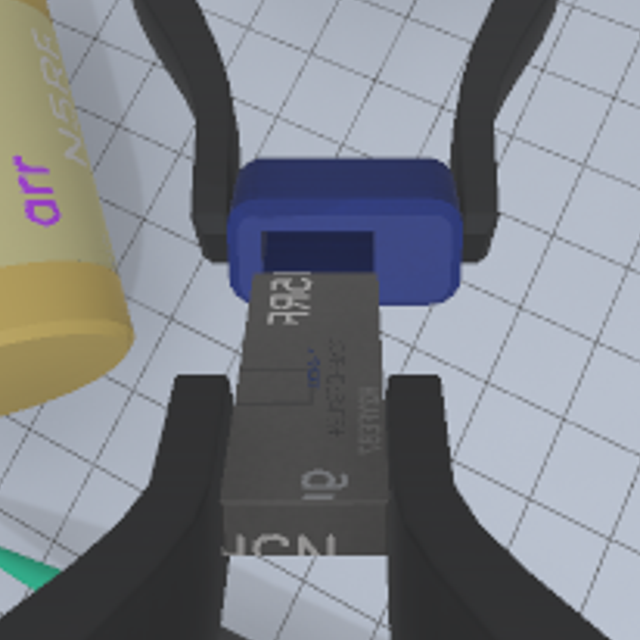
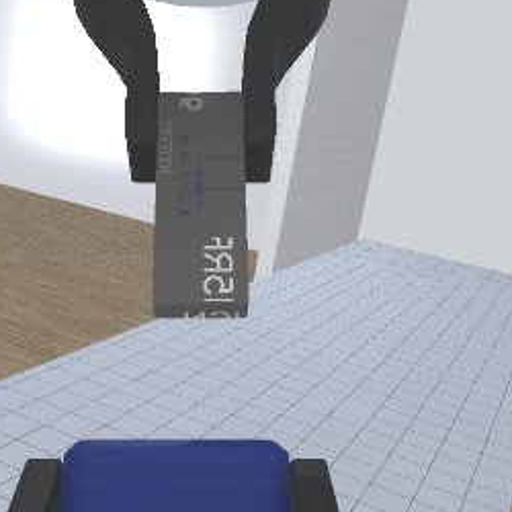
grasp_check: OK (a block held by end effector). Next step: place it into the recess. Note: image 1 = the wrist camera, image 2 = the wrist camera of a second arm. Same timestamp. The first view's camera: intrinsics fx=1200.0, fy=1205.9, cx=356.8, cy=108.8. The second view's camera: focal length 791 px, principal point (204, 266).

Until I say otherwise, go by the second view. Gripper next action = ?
Shift the block 5 mm away from the camera. Then guide it straight in.

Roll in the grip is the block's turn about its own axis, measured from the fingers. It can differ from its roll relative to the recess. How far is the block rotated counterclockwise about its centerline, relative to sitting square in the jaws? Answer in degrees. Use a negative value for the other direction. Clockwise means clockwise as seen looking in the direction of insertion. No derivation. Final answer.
0
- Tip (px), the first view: (315, 294)
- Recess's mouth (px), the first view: (318, 253)
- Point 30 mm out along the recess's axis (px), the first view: (312, 370)
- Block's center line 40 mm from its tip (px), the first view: (306, 508)
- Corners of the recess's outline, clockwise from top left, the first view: (260, 231), (374, 231), (374, 275), (262, 275)
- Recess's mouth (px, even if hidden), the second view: (202, 450)
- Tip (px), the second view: (200, 311)
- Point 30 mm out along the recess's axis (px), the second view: (202, 277)
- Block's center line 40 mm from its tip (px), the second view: (200, 114)
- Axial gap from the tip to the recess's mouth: 21 mm
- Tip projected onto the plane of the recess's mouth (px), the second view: (200, 440)
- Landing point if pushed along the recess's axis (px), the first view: (319, 219)
